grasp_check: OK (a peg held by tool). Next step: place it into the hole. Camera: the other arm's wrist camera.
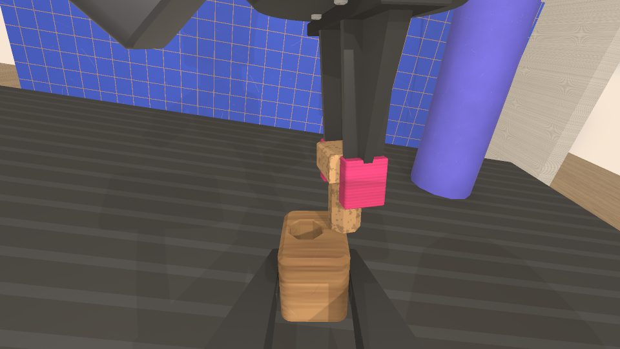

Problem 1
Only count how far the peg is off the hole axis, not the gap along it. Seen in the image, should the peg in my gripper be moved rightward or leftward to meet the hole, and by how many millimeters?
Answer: Leftward, 19 mm

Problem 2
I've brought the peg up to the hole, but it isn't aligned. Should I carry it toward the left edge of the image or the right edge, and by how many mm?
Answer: The left edge, 19 mm

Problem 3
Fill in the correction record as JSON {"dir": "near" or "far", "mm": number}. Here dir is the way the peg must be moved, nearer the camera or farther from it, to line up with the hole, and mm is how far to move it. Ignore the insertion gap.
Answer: {"dir": "near", "mm": 3}

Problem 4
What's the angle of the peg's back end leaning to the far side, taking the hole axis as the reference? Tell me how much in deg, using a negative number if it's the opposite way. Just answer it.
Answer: 2
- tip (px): (343, 225)
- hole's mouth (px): (306, 228)
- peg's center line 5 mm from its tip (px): (344, 216)
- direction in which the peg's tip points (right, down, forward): [0.01, 0.92, 0.38]
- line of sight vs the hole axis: 55 degrees
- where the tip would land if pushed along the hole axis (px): (343, 225)
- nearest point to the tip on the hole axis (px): (305, 227)
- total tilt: 2 degrees
